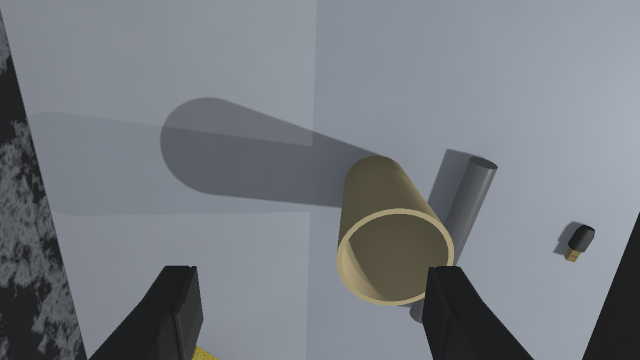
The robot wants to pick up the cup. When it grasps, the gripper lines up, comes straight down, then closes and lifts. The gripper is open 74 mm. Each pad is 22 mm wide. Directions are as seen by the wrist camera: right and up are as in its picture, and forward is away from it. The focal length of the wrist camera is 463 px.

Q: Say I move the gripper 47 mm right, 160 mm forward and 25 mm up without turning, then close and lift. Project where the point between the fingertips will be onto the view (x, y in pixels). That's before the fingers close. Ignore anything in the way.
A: [386, 198]

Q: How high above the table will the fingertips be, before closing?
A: 67 mm

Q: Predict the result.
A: It's held firmly, and lifts cleanly.

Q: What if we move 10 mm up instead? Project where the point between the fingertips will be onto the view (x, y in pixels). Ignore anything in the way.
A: [313, 264]

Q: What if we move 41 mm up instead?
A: [313, 168]

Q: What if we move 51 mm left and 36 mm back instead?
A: [108, 328]

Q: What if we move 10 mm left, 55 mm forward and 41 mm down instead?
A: [291, 355]

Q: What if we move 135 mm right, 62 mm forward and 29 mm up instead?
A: [607, 197]

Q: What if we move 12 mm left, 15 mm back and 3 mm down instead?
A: [271, 315]

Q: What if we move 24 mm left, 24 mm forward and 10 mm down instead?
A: [252, 305]
